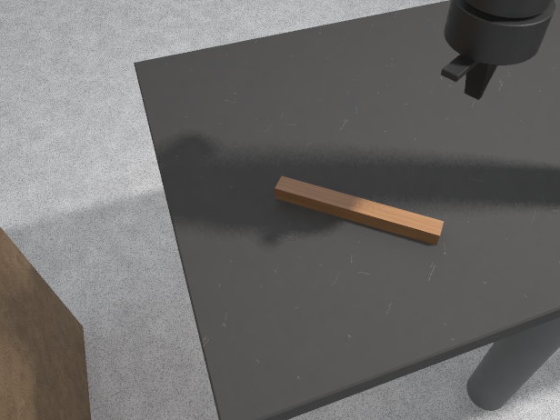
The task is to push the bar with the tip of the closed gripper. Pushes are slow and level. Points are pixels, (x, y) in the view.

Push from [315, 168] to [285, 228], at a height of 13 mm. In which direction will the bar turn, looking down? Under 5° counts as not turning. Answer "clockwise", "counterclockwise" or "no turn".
counterclockwise
